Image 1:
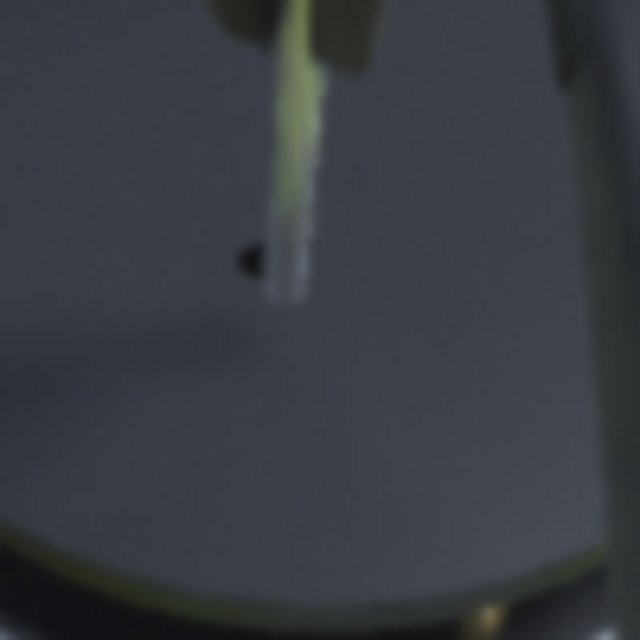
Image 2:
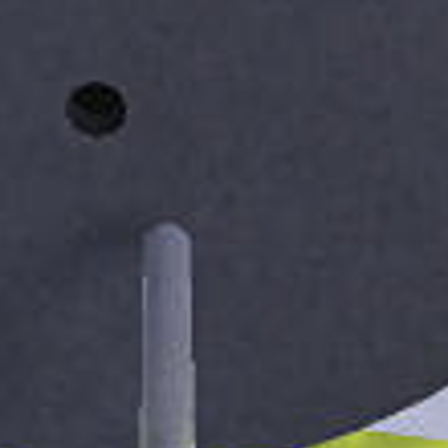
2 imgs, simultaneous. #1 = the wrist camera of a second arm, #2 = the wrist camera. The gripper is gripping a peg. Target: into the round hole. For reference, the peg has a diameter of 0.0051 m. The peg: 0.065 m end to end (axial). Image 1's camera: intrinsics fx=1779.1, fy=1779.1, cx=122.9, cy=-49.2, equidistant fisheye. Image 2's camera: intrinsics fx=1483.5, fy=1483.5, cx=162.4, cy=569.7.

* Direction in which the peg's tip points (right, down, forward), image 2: [0.00, -0.69, 0.72]
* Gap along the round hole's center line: 9 mm
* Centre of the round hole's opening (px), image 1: (260, 260)
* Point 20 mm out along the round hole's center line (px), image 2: (90, 204)
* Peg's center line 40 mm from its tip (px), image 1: (302, 58)
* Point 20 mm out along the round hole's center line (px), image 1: (267, 157)
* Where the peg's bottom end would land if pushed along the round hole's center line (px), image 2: (166, 202)
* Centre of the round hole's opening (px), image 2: (96, 111)
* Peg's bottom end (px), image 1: (283, 291)
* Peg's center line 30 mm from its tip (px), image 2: (167, 408)
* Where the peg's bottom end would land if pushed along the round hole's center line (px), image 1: (279, 336)
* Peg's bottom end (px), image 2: (166, 244)

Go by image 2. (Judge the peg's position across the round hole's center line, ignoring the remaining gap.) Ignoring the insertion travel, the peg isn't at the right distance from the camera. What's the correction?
Bring it closer to the camera.

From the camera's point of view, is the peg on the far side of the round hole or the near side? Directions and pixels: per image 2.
The far side
